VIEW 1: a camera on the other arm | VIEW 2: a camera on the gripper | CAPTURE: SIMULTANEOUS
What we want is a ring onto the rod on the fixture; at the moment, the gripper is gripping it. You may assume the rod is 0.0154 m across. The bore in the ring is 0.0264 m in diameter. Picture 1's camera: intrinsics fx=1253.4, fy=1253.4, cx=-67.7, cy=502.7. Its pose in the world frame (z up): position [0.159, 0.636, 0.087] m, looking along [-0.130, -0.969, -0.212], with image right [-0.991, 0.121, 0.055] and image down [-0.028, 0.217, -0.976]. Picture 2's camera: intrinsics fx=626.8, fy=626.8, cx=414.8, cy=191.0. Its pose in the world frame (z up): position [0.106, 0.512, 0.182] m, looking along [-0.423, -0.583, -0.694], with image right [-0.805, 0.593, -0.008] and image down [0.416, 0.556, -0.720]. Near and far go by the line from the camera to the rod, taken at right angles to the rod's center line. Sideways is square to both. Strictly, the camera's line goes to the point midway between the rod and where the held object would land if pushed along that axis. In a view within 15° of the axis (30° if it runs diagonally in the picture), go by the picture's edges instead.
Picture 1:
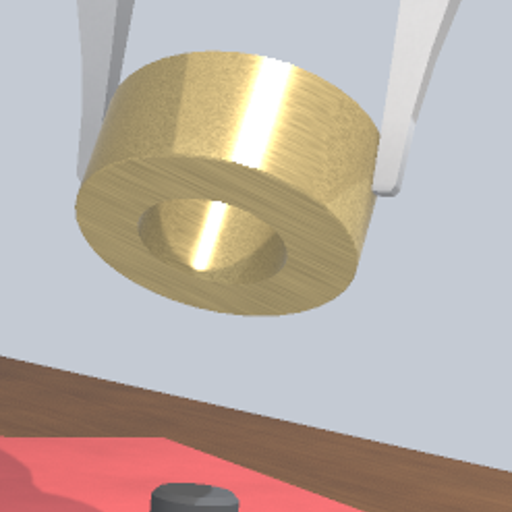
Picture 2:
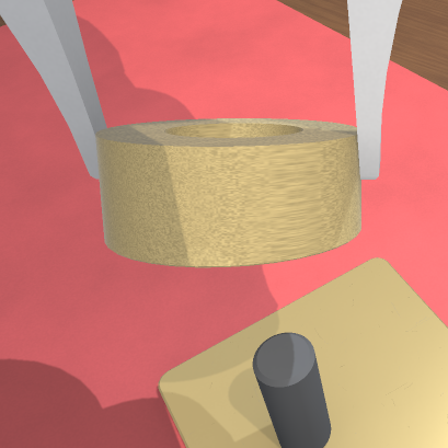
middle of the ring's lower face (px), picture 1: (211, 243)
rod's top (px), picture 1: (195, 490)
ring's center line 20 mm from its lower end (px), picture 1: (241, 147)
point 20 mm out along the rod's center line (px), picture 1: (207, 378)
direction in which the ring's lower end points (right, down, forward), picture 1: [-0.33, 0.91, -0.27]
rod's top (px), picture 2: (283, 356)
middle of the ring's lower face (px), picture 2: (239, 228)
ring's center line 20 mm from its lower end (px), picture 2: (235, 131)
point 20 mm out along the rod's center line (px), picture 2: (269, 308)
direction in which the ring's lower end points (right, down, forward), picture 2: [-0.02, 0.98, 0.20]
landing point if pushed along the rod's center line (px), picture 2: (274, 344)
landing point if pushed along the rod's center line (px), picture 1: (186, 485)
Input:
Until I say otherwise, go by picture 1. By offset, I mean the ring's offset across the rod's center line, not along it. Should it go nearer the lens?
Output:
Yes
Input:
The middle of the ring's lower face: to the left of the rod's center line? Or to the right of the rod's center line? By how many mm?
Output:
left, 1.7 mm
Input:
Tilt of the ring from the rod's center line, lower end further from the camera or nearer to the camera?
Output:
nearer
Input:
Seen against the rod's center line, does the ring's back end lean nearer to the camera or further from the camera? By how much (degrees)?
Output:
further, 31°
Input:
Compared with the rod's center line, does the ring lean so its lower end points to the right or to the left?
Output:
left
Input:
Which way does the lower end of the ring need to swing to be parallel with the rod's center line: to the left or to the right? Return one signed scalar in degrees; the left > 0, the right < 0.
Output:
-10
